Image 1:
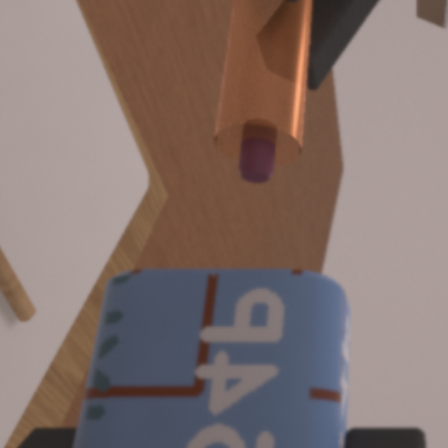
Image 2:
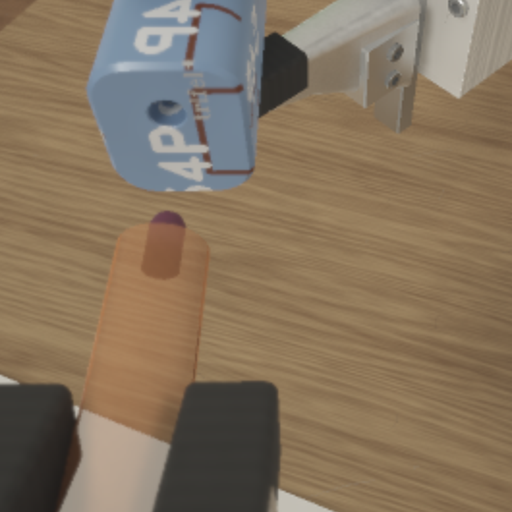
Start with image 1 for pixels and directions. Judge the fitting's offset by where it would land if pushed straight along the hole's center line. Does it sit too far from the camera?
No.
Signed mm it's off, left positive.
4.0 mm
